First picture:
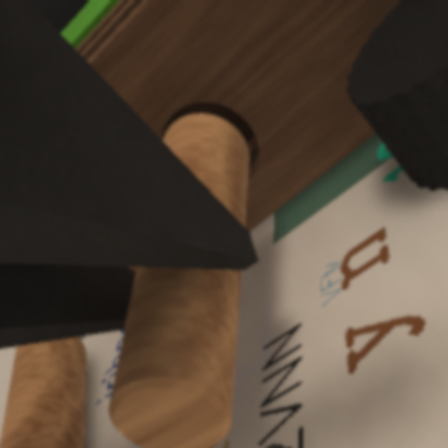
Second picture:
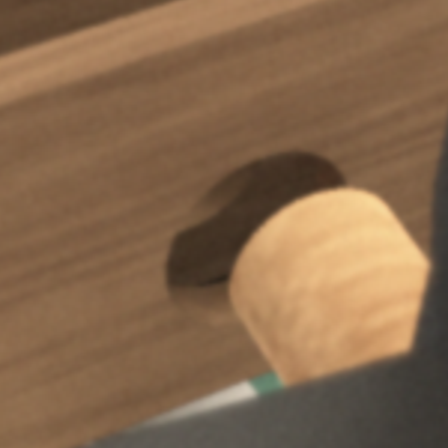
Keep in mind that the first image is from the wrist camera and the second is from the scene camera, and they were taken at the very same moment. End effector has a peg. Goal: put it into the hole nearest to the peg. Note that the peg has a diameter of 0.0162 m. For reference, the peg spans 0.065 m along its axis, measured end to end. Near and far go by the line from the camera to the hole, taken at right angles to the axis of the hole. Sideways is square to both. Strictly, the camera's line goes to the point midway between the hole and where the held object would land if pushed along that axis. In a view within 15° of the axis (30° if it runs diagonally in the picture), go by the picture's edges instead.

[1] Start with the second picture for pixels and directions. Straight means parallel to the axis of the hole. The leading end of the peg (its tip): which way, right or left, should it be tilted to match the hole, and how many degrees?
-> Left, 5°
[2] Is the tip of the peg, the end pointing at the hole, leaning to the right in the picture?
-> Yes
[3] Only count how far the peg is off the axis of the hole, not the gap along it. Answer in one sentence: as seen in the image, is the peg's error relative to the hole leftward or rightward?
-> Its error is rightward.
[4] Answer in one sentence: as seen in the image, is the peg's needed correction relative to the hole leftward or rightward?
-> Its needed correction is leftward.
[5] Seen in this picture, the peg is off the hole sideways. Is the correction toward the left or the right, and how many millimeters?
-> Toward the left, 2.5 mm
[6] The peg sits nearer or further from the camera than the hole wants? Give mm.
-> Nearer, 1.0 mm.
